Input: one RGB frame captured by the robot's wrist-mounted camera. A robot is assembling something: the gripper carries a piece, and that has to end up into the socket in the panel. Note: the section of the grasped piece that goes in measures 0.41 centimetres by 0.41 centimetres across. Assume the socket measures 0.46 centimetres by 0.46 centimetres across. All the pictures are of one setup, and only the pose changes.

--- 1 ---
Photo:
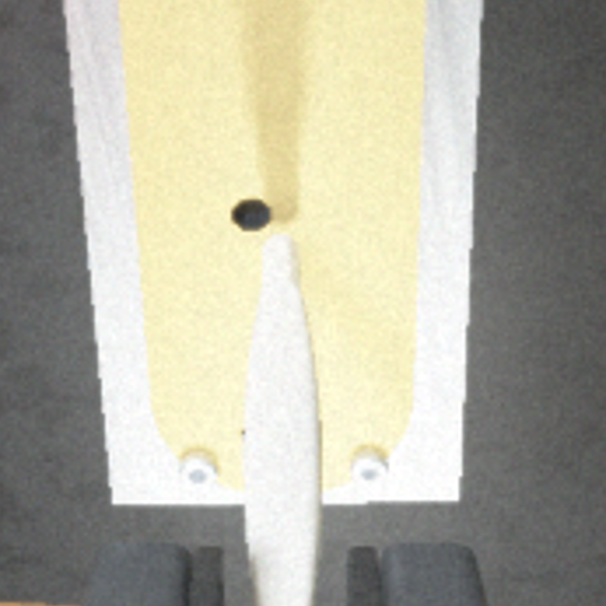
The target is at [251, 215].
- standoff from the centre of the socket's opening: 2.8 mm

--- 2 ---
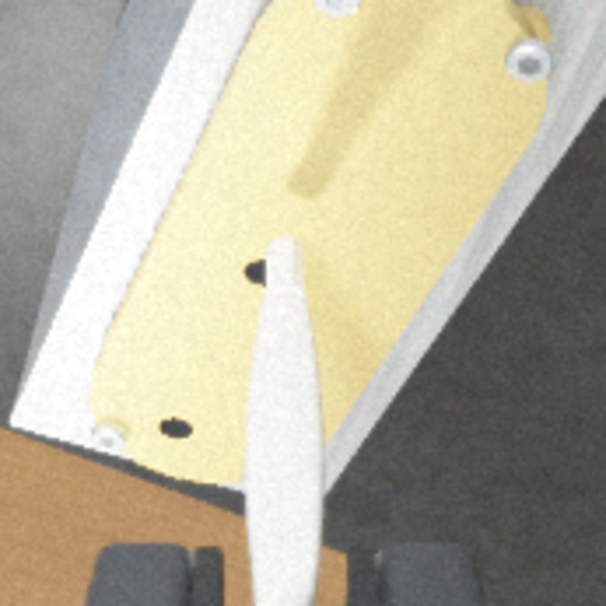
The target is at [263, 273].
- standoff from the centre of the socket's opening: 4.7 mm

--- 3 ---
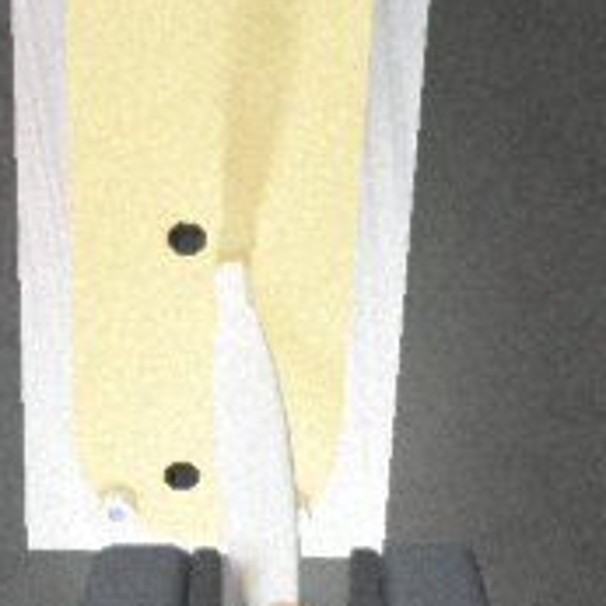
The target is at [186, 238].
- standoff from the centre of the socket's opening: 0.9 mm

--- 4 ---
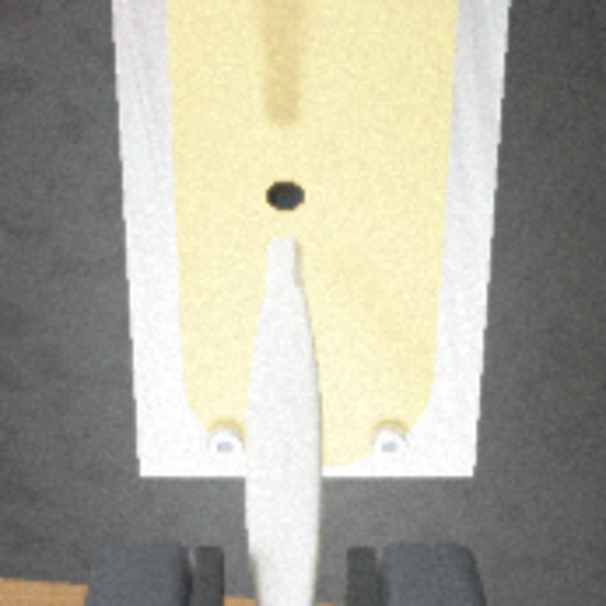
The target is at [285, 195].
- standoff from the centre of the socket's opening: 9.9 mm

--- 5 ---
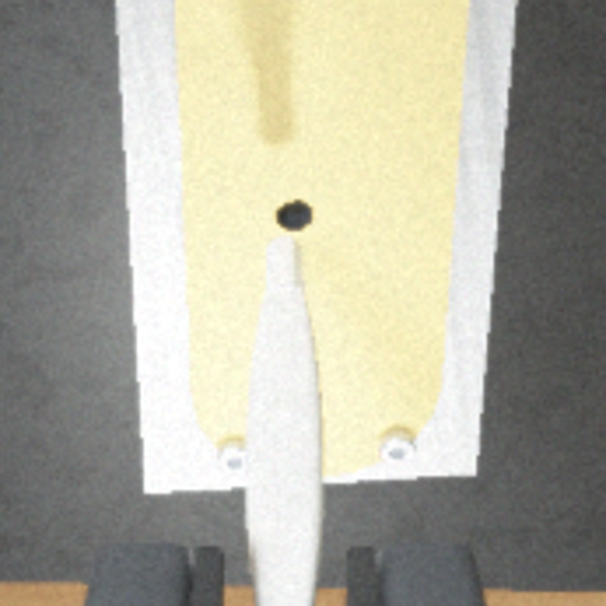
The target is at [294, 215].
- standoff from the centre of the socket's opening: 8.5 mm

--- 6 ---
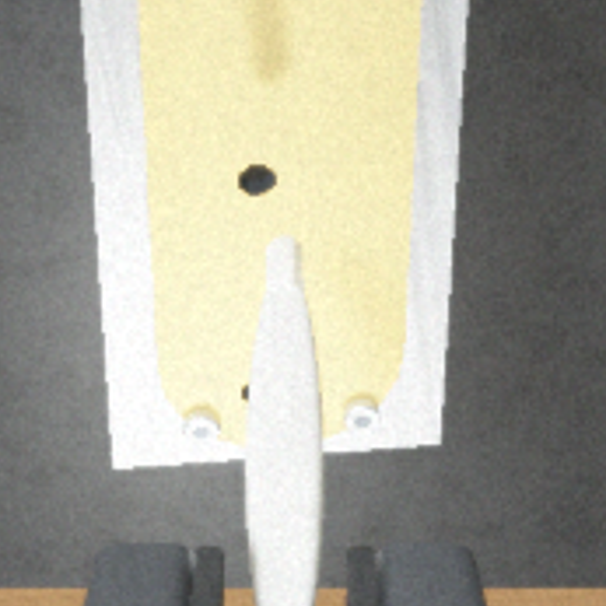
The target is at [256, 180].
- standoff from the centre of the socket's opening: 13.3 mm

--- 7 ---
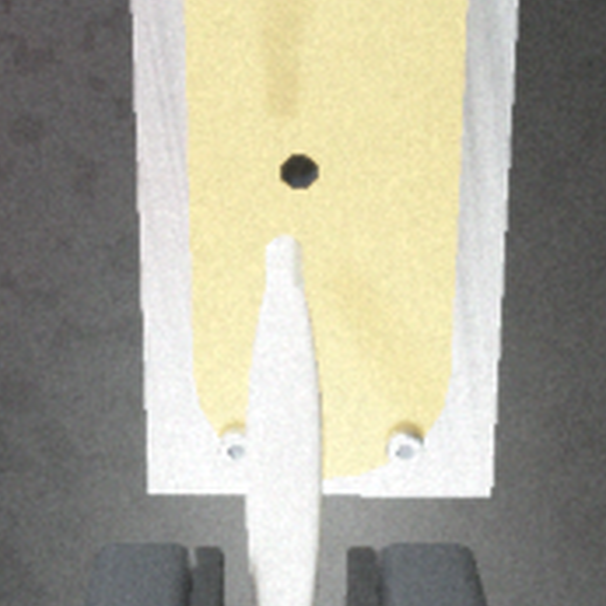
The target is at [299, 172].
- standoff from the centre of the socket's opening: 11.2 mm

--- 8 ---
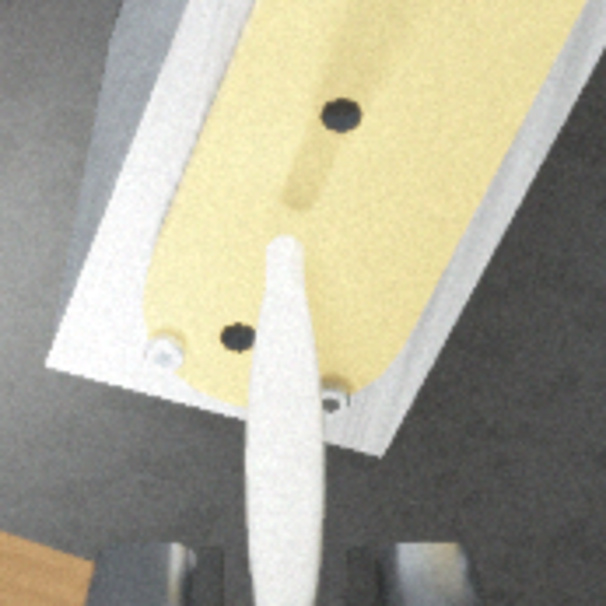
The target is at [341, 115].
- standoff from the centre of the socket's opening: 4.0 mm
